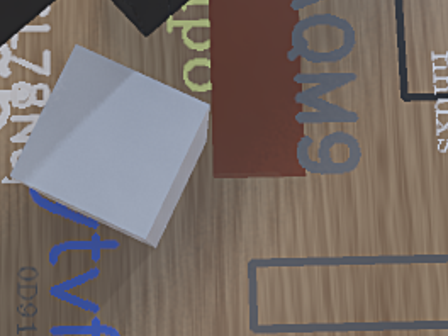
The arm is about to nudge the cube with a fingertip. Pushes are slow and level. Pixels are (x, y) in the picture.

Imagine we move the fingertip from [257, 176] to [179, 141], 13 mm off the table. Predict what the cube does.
It slides, and turns counterclockwise by about 15° (seen from above).
